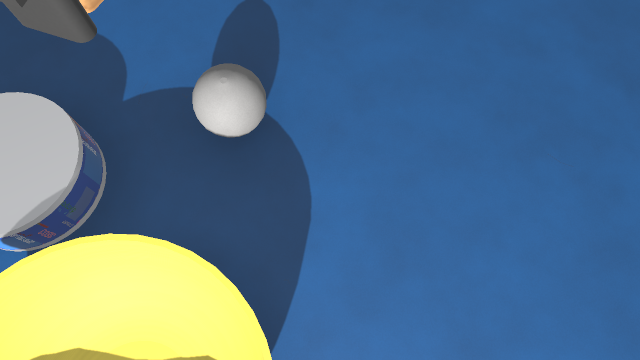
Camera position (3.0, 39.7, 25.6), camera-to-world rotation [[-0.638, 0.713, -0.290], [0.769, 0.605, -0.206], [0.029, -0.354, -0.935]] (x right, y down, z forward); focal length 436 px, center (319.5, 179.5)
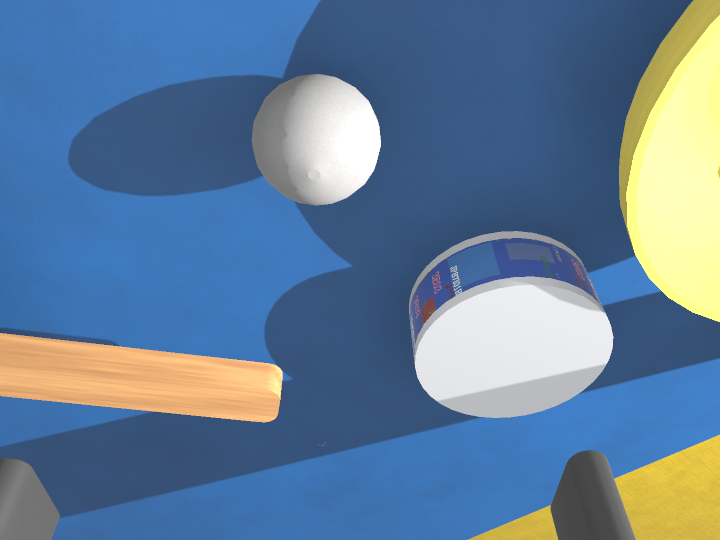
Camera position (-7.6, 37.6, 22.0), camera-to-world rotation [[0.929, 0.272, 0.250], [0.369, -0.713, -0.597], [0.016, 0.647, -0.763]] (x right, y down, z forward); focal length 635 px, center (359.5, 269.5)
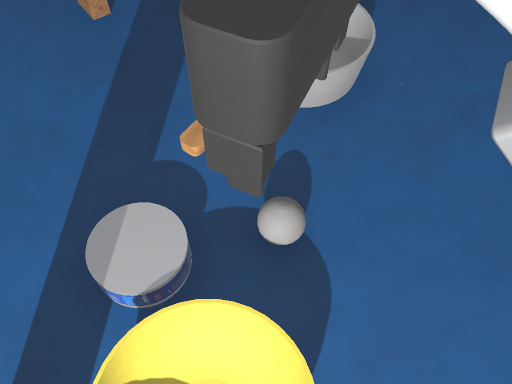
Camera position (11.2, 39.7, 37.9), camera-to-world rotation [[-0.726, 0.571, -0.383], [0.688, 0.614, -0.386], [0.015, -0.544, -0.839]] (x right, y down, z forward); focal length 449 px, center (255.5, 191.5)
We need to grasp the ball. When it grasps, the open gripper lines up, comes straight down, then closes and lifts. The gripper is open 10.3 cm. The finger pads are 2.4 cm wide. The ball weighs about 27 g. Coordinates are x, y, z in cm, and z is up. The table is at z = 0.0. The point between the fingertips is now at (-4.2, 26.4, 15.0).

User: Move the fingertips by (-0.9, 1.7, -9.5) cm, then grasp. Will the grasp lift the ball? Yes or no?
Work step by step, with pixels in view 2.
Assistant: Open fingertips: (136, 162) and (482, 160)
Their height above the table: 5.4 cm
Way in: clear.
Between the pads: nothing. They close 1.0 cm short of it.
Answer: No

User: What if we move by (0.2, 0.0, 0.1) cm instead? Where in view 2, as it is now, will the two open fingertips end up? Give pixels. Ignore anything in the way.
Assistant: (58, 498) and (569, 491)

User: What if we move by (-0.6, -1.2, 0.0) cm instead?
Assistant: (14, 512) and (503, 505)
